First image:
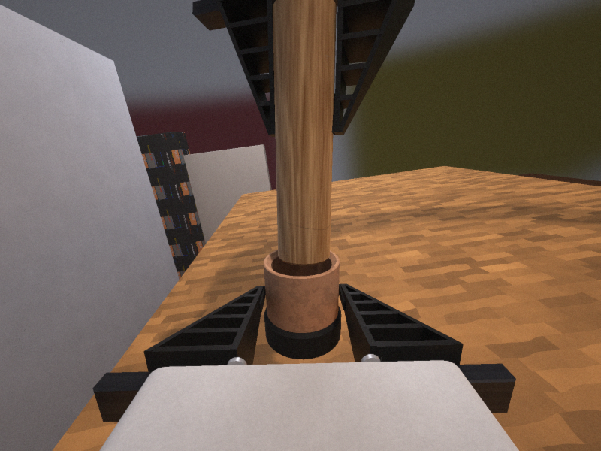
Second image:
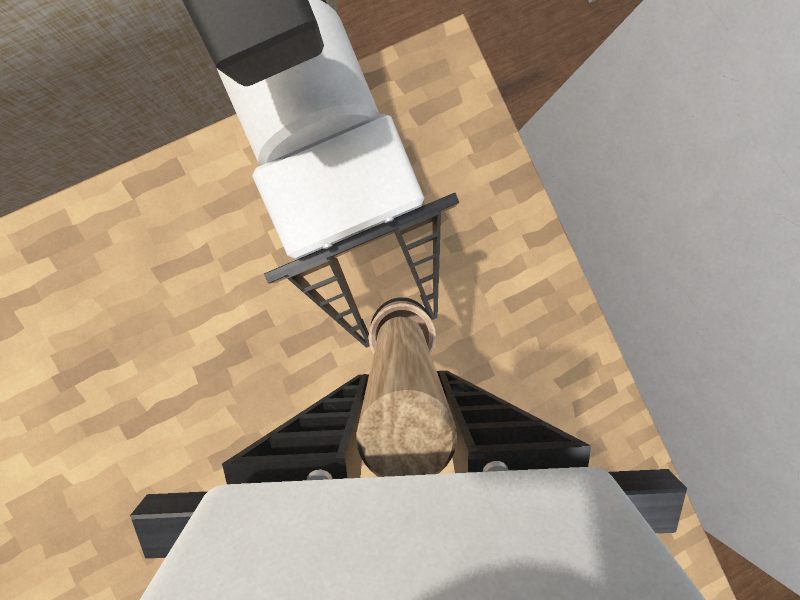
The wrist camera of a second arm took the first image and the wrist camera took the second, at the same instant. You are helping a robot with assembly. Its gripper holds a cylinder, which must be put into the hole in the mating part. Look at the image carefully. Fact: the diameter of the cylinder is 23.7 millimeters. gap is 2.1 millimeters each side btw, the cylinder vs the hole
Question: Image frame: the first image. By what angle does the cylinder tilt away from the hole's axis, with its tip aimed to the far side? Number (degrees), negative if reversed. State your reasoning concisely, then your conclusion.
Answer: If it were straight, the cylinder would be seen about 65° from end-on
It's seen about 70° from end-on
Its back end leans 70 - 65 = 5° to the far side, so its tip points to the near side
Final answer: -5

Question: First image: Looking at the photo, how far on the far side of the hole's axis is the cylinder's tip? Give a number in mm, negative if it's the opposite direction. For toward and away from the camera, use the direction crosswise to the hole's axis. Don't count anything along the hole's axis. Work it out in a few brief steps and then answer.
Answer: Tip at [303, 256], hole at [301, 259]
Gap along the axis ≈ 1.0 mm
Pushed straight in, it lands at [303, 258]
Its miss has a component of 0.3 px to the far side
Scale that way ≈ 0.94 px/mm
Offset = 0.3 / 0.94 = 0.3 mm
Final answer: 0.3

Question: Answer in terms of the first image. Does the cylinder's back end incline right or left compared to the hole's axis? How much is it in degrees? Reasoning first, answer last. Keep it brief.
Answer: Tip at [303, 256]
50 mm back along its center line: [304, 143]
If it were straight, that would be at [301, 142]
The difference has a component of 2.7 px right
At about 2.45 px/mm, that's 2.7 / 2.45 = 1.1 mm
Its back end leans asin(1.1 / 50) = 1° that way, so its tip points left
Final answer: right, 1°

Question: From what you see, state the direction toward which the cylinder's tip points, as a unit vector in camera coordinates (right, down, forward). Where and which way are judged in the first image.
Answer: [0.00, 0.97, 0.24]

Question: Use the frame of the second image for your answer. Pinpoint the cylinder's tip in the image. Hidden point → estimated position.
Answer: [400, 339]

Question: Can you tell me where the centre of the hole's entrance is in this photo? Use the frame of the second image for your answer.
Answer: [402, 337]

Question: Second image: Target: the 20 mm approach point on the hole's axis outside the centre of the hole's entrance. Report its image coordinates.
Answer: [402, 344]

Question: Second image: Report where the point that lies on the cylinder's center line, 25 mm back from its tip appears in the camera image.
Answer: [401, 352]

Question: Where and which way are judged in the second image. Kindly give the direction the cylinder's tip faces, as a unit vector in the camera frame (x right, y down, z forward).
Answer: [-0.01, -0.13, 0.99]

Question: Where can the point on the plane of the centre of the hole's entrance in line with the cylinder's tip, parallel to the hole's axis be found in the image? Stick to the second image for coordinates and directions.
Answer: [400, 338]
